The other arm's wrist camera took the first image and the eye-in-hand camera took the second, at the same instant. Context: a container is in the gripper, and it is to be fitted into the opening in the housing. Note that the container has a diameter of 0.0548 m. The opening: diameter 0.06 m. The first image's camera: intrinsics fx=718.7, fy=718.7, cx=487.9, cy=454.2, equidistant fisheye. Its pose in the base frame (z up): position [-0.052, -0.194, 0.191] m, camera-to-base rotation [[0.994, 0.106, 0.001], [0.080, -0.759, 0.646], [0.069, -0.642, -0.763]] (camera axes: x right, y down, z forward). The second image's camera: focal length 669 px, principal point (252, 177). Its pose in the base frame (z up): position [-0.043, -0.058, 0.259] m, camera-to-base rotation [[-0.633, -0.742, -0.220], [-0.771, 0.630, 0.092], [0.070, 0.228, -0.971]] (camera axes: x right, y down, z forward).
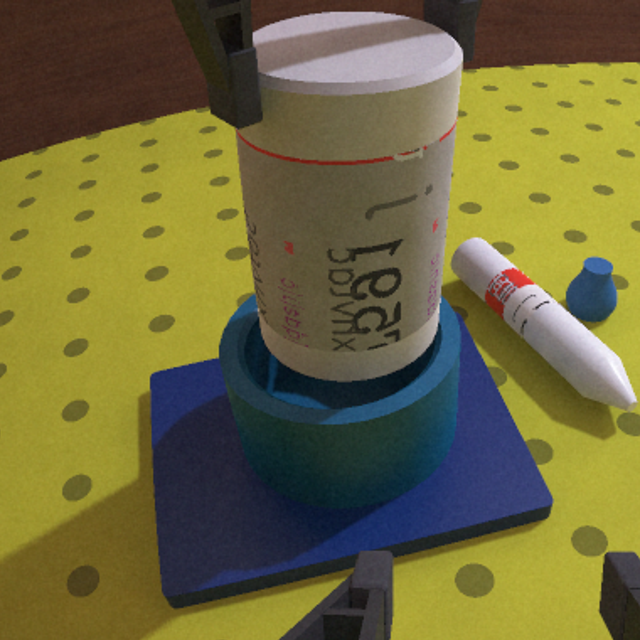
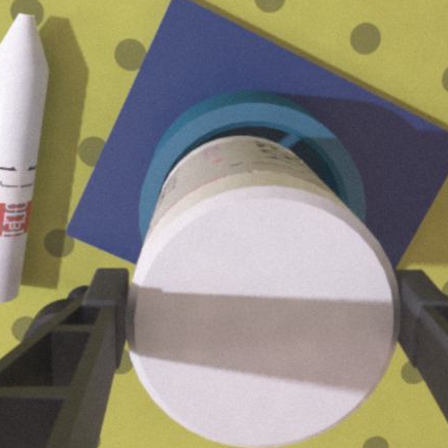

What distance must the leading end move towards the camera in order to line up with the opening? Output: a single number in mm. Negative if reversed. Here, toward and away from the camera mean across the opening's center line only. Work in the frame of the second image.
-1.1
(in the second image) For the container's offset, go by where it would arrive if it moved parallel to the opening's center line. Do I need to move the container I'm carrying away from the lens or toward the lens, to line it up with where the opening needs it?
I need to move it away from the lens.
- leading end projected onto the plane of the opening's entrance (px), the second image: (240, 216)
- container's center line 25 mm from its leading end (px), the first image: (347, 256)
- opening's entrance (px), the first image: (338, 334)
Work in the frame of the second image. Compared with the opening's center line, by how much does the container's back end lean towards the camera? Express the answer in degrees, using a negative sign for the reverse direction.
3.2
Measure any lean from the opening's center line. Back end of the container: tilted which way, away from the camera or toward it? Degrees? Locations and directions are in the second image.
Toward the camera, 3.2°
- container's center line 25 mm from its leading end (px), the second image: (245, 238)
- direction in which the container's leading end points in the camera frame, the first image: [-0.11, 0.61, 0.79]
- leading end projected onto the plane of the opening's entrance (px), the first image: (350, 328)
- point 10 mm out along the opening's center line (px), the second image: (255, 225)
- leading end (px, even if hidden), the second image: (241, 218)
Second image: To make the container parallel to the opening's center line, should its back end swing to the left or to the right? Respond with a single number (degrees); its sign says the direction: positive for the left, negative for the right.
0.7
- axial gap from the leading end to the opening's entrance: 2.9 mm
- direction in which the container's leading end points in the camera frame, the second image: [-0.07, -0.17, 0.98]
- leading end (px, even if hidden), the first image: (349, 321)
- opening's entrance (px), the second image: (253, 216)
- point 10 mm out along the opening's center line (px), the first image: (336, 309)
